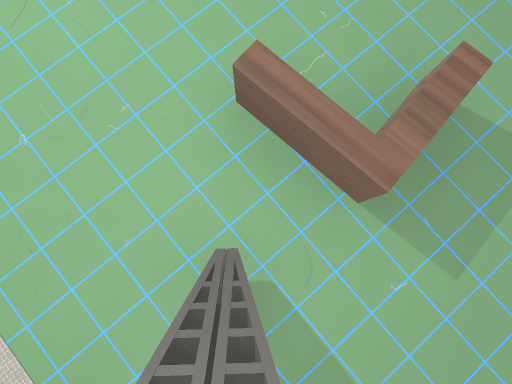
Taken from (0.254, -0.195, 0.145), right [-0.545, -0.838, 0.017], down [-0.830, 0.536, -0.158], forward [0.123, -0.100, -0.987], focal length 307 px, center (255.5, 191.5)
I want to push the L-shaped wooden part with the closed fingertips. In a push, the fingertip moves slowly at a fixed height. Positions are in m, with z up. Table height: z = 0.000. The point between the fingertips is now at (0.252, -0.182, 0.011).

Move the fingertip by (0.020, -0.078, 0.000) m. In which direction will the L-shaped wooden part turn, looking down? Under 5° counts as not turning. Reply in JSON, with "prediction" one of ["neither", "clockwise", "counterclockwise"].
{"prediction": "neither"}
